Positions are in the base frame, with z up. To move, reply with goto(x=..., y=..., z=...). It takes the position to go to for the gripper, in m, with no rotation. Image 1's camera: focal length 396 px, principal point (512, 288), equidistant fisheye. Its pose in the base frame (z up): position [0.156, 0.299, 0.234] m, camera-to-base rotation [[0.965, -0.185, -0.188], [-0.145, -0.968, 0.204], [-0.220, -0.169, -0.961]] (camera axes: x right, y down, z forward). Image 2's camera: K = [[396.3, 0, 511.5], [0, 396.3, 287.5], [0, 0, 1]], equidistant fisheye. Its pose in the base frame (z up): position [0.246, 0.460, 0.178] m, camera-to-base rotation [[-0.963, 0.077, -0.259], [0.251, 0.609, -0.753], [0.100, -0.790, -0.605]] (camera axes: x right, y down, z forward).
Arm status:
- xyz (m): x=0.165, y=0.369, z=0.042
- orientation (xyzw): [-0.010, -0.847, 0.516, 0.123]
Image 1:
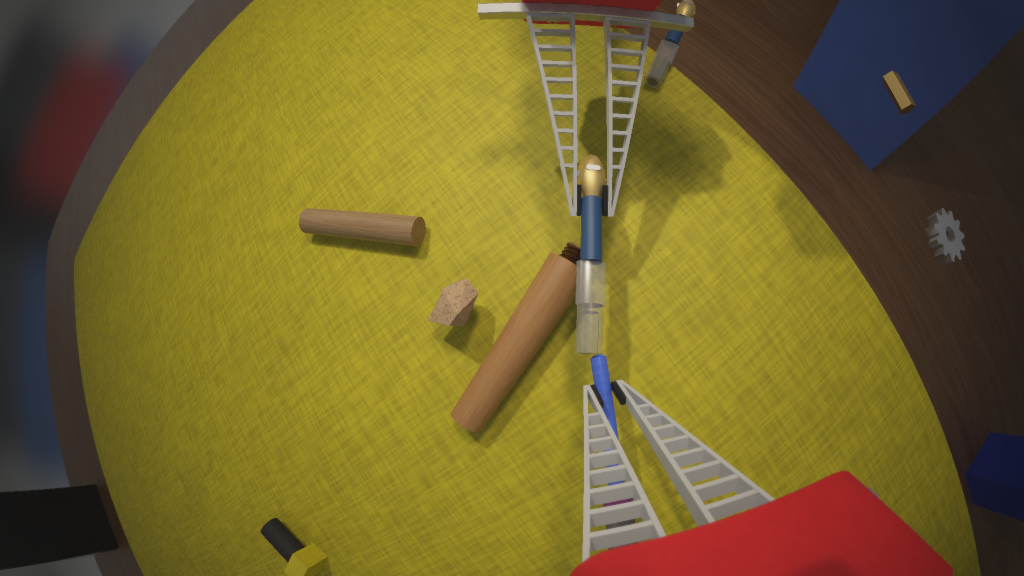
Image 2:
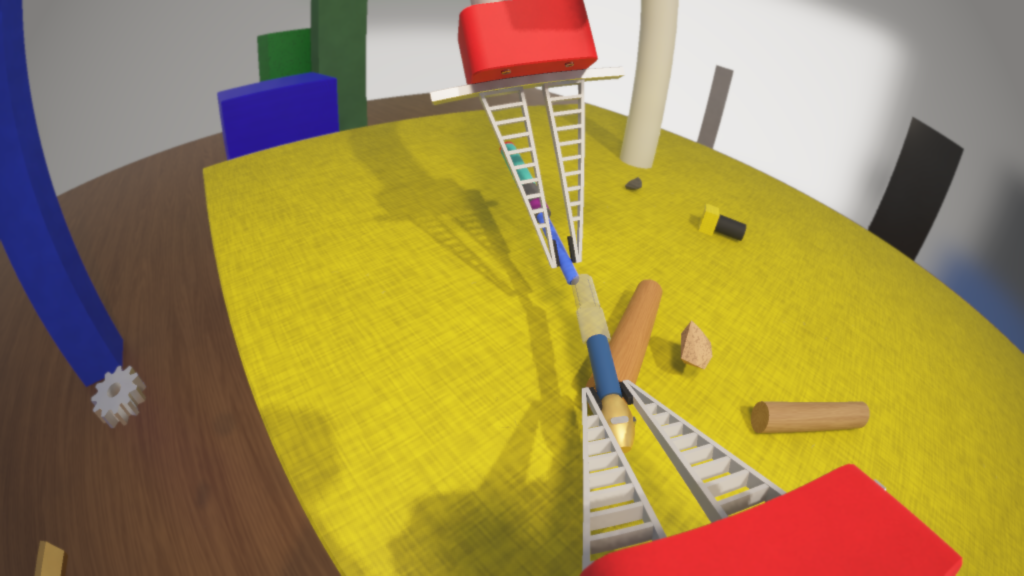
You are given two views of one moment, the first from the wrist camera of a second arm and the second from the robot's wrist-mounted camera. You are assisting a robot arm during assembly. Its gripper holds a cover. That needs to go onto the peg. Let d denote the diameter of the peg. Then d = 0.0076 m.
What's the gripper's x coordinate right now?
0.165
